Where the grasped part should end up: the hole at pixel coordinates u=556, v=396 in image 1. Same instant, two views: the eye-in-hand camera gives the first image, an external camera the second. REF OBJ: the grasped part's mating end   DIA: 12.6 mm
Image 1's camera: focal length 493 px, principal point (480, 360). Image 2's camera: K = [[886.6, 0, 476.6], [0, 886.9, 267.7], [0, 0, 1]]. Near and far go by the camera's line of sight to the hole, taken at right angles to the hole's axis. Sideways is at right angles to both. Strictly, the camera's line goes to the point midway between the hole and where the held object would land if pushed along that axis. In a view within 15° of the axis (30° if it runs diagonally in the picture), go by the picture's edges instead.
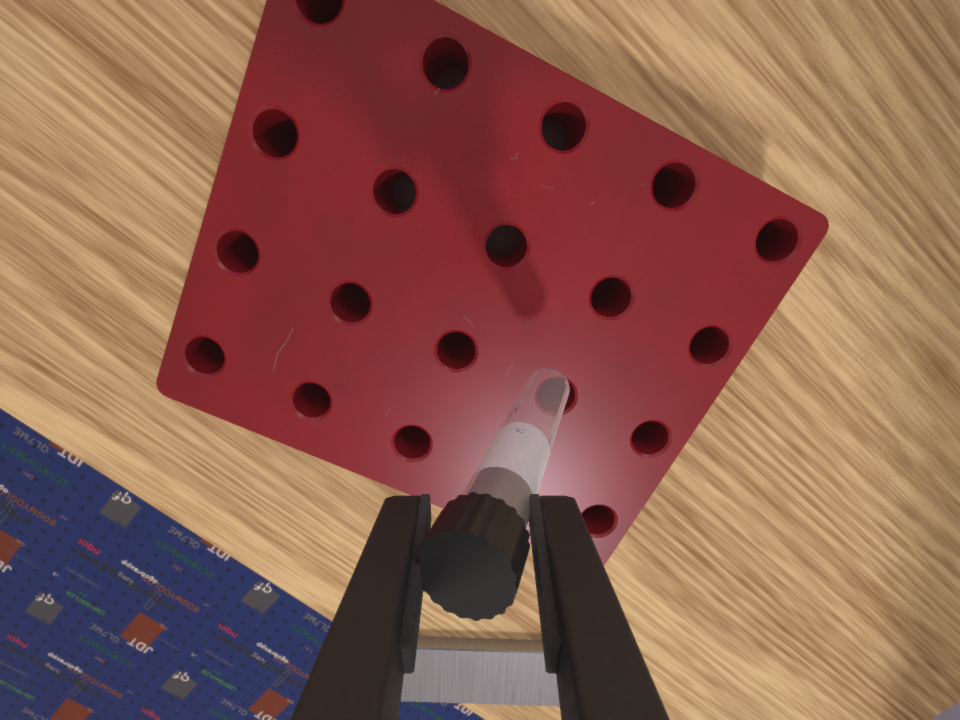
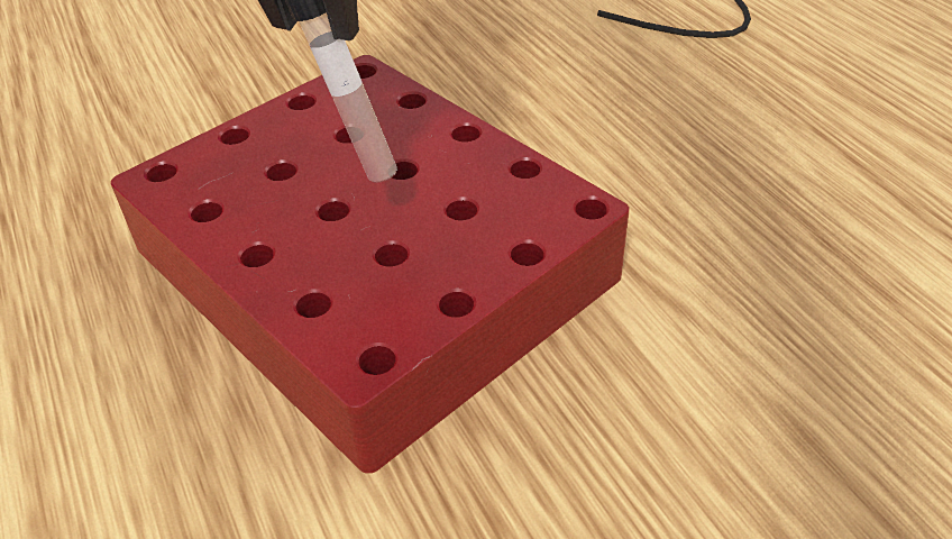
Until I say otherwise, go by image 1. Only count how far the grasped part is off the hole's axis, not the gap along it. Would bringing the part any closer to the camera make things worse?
Yes

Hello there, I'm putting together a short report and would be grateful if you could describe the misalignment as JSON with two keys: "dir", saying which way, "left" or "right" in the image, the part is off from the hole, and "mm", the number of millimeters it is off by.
{"dir": "left", "mm": 1}

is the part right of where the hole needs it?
no

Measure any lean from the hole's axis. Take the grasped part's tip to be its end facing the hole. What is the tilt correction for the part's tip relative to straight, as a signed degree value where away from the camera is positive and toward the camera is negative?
-6°

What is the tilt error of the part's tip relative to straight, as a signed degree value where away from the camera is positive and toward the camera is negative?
+6°

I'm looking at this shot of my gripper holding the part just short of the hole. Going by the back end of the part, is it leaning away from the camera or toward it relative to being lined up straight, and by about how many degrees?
Toward the camera, 6°

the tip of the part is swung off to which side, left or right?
right
